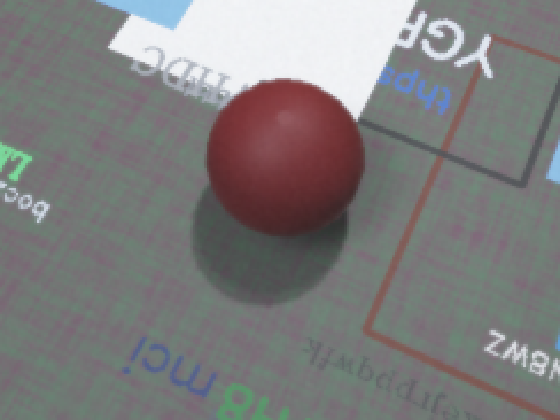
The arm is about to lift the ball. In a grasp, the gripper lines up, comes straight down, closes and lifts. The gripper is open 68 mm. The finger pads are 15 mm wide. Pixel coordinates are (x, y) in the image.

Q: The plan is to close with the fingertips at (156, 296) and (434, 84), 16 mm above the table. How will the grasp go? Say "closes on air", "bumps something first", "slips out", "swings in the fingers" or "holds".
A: holds
